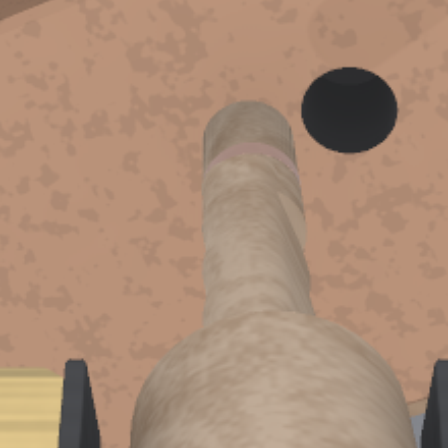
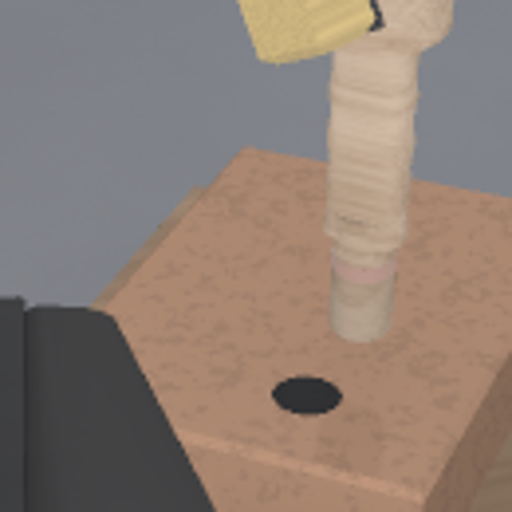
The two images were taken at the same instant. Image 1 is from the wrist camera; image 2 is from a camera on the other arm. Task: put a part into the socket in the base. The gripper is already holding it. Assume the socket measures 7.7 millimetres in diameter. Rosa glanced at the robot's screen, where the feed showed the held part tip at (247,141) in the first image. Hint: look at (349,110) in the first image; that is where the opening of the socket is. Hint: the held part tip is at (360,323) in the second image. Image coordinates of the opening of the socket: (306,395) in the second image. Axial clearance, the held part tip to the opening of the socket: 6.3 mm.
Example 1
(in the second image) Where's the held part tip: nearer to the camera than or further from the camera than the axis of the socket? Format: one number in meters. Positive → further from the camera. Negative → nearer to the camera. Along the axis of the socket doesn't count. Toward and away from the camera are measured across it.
0.0055
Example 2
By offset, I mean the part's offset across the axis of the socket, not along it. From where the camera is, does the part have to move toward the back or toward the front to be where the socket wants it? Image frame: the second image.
front
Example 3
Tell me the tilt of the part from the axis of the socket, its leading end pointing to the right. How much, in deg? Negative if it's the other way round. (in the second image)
0
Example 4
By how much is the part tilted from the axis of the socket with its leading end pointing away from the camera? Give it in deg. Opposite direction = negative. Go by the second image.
7
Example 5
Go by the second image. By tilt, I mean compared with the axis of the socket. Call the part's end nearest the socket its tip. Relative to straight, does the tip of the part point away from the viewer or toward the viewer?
away
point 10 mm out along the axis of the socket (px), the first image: (349,170)
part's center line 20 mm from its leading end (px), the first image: (257,262)
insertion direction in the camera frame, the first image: [0.05, -0.42, 0.91]
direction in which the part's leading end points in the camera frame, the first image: [-0.04, -0.35, 0.94]
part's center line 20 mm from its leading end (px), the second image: (368,177)
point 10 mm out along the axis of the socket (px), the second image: (310,319)
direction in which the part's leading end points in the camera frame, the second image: [0.06, 0.79, 0.61]
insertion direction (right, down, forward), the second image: [0.04, 0.86, 0.51]
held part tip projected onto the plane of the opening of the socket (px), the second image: (357,371)
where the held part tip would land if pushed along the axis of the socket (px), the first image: (252,104)
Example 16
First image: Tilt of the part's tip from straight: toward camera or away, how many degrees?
Away, 5°
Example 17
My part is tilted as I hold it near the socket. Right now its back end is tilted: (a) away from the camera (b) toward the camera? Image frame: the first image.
b
